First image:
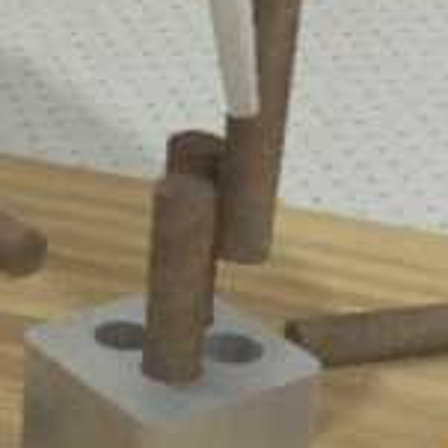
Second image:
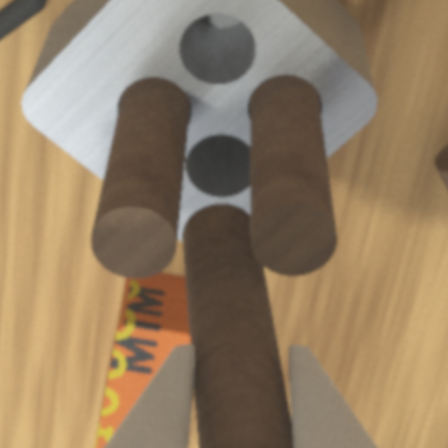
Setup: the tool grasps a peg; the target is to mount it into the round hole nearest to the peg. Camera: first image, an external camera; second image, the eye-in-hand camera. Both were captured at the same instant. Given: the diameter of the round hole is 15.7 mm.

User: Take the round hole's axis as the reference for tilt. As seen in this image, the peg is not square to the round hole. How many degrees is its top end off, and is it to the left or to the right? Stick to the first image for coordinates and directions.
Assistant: 2 degrees, to the right
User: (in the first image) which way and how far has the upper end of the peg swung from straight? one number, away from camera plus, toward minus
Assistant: +5°
